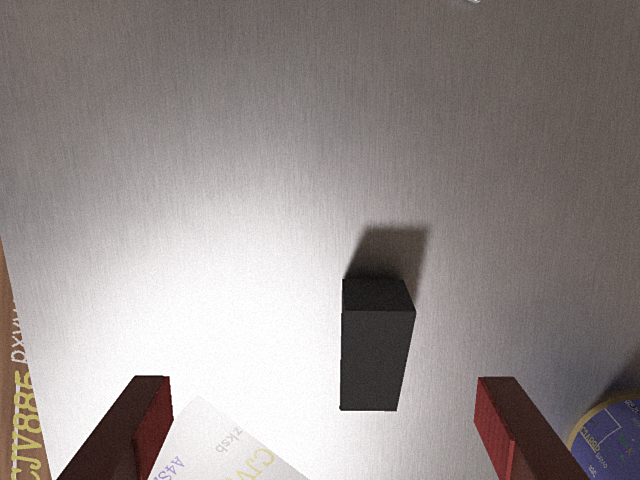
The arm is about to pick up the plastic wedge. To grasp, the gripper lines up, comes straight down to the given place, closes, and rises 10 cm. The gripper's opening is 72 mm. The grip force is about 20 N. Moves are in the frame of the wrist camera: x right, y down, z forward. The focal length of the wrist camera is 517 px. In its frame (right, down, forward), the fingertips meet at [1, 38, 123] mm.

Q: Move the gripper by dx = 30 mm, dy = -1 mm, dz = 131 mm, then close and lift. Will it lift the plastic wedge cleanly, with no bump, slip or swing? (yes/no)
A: yes

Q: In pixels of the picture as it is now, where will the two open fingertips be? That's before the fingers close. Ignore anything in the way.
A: [309, 313] and [455, 314]
